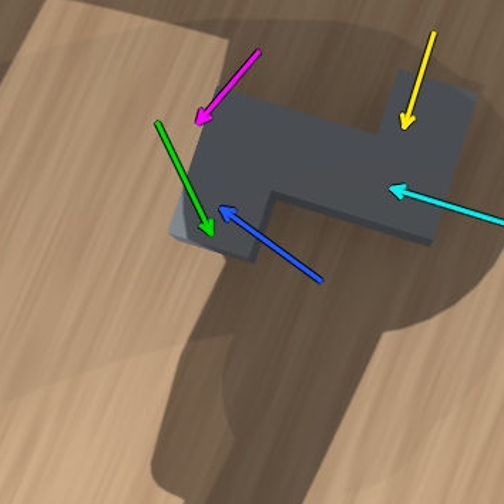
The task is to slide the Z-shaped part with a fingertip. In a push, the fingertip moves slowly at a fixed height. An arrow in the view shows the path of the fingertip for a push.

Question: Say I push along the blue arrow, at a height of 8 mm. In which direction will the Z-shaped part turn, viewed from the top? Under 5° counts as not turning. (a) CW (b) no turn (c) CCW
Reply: a
